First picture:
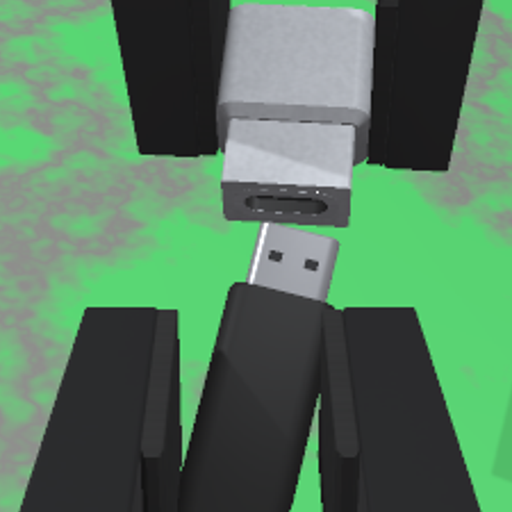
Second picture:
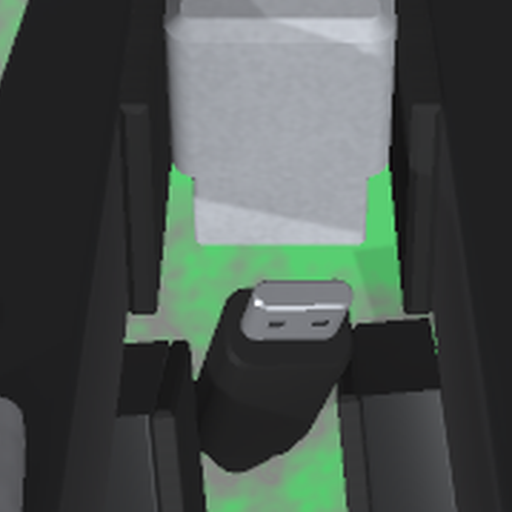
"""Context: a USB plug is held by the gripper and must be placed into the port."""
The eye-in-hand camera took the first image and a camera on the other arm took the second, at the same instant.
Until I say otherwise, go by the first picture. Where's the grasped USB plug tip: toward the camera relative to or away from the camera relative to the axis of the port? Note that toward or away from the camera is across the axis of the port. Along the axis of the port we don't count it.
toward
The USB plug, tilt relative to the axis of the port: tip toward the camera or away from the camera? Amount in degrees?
toward, 17°
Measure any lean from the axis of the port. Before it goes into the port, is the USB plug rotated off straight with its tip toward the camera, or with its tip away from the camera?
It's rotated with its tip toward the camera.
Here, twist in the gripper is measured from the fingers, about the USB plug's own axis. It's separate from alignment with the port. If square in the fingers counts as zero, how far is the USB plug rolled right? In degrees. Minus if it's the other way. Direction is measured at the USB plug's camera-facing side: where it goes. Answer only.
1
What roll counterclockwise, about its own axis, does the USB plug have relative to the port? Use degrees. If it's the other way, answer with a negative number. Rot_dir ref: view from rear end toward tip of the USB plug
-6
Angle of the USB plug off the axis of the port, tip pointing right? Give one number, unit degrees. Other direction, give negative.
9
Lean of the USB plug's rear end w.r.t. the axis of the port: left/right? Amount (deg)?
left, 9°
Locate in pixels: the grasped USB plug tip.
[300, 232]
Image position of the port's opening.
[286, 204]
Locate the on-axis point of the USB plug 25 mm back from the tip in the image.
[239, 477]
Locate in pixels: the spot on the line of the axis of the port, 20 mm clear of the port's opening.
[270, 376]
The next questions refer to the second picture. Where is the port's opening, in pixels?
[280, 206]
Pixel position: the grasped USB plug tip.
[304, 293]
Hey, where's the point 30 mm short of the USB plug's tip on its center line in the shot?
[248, 415]
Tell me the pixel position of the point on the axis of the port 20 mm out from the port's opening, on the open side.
[280, 362]
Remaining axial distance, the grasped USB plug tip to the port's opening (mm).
5.8 mm
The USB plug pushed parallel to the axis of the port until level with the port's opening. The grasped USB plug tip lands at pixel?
[304, 245]
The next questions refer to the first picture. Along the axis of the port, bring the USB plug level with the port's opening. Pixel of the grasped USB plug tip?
[304, 184]
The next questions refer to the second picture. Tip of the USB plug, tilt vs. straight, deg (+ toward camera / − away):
17°
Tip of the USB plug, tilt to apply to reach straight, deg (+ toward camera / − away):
-17°
